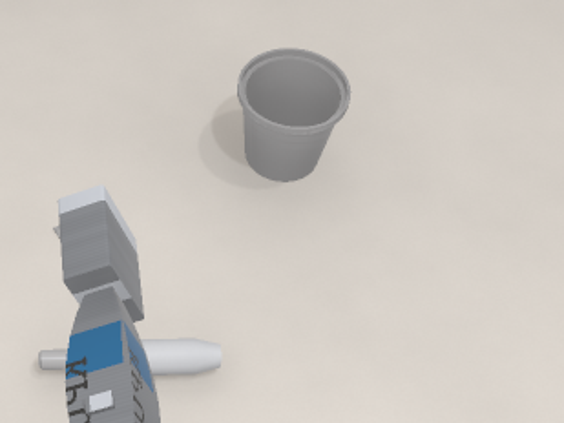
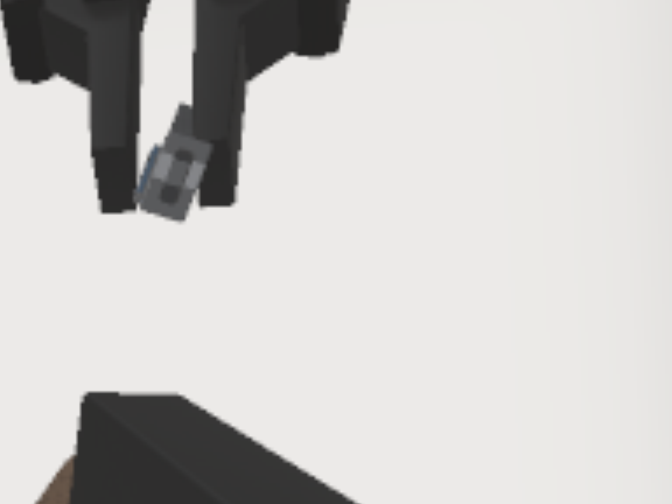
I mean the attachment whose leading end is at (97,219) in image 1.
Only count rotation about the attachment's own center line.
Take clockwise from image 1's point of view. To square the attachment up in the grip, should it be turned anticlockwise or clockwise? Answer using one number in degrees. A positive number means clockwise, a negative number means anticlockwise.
22
